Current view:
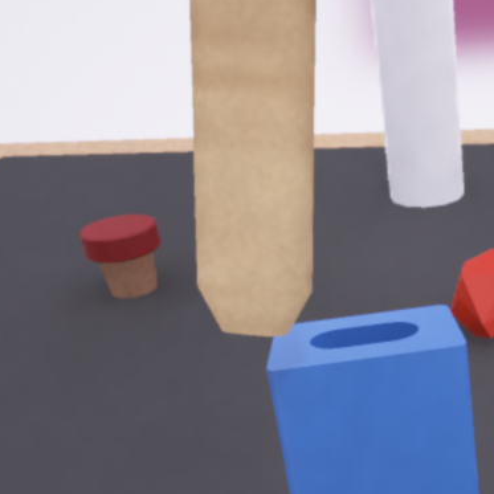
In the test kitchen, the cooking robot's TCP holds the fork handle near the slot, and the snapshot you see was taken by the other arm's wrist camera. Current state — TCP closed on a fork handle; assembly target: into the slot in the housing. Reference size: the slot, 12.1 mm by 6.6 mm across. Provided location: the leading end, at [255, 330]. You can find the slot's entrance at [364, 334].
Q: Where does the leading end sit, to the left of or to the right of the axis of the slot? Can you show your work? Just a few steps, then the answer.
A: Leading end at [255, 330], slot at [364, 334]
Gap along the axis ≈ 5.3 mm
Pushed straight in, it lands at [265, 383]
Its miss has a component of 105.1 px left
Scale that way ≈ 9.82 px/mm
Offset = 105.1 / 9.82 = 10.7 mm
So: left

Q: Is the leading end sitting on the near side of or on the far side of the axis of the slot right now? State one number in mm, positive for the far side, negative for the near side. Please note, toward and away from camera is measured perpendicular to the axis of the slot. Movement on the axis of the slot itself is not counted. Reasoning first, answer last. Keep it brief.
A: Leading end at [255, 330], slot at [364, 334]
Gap along the axis ≈ 5.3 mm
Pushed straight in, it lands at [265, 383]
Its miss has a component of 32.1 px to the near side
Scale that way ≈ 3.28 px/mm
Offset = 32.1 / 3.28 = 9.8 mm
So: -9.8

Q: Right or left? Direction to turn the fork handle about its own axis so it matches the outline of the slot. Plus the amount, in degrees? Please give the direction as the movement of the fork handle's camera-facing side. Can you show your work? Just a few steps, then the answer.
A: Across its leading end, its midline runs from [222, 327] to [288, 333]
Matched to the slot, that would run from [220, 329] to [289, 331]
So it's rolled about 13° left
So: right, 13°

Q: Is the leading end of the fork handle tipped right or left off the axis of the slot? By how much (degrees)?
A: left, 10°

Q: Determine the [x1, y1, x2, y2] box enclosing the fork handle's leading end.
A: [221, 325, 288, 336]

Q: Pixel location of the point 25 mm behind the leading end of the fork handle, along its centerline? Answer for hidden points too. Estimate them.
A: [253, 39]

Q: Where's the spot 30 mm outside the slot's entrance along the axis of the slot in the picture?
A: [324, 37]

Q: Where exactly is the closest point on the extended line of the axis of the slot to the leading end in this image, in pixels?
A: [358, 288]

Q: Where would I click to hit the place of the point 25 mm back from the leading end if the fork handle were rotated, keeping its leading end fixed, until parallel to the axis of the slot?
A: [199, 39]
